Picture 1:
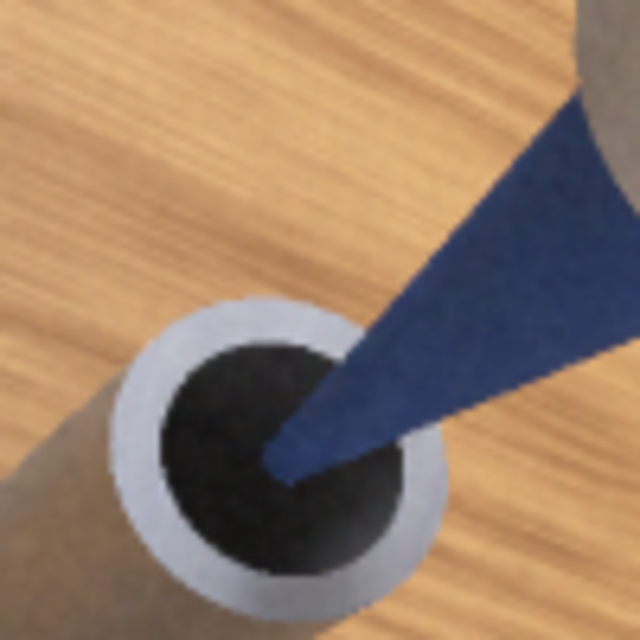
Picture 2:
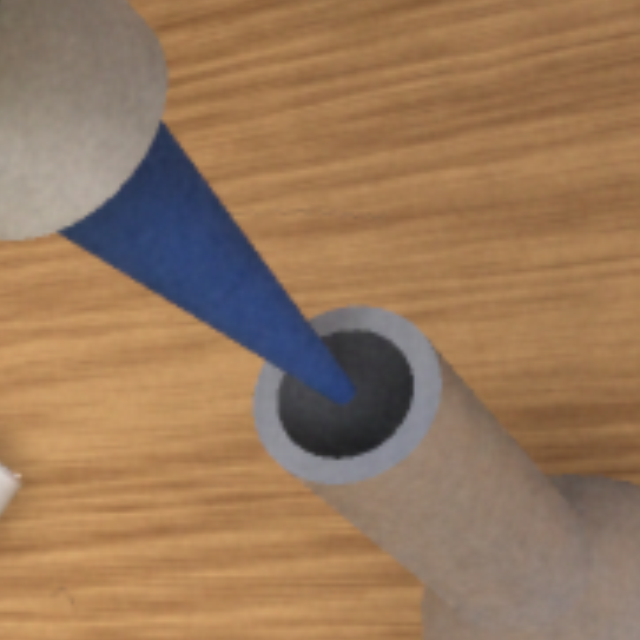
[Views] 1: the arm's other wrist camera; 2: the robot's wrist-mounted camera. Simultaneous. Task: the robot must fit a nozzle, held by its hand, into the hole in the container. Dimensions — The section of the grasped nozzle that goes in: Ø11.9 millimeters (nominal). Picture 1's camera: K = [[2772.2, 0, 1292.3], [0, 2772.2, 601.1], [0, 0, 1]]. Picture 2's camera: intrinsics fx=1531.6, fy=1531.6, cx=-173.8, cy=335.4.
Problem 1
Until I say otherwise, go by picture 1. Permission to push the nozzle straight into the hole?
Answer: Yes. It's lined up and straight, so guide it straight in.
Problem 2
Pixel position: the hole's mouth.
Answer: [285, 458]
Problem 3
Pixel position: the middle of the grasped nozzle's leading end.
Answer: [287, 459]
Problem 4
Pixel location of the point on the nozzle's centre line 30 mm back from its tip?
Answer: [540, 277]
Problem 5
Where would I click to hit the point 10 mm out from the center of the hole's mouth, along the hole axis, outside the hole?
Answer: [357, 405]
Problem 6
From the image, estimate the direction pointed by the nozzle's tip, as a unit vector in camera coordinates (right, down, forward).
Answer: [-0.63, 0.22, 0.74]
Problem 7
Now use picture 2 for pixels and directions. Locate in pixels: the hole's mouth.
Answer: [343, 393]
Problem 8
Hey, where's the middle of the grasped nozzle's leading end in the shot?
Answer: [342, 391]
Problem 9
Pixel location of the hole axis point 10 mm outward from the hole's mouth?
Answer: [300, 351]
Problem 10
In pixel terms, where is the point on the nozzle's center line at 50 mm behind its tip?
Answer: [60, 132]
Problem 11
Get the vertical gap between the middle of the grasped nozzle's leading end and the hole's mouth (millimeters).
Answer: 0.2 mm
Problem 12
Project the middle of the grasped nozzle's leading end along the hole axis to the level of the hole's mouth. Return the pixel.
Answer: [343, 392]
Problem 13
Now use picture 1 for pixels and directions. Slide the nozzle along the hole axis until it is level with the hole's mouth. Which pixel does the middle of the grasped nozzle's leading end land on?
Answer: [285, 460]
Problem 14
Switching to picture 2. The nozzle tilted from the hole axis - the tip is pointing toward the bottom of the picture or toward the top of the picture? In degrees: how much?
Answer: 0°
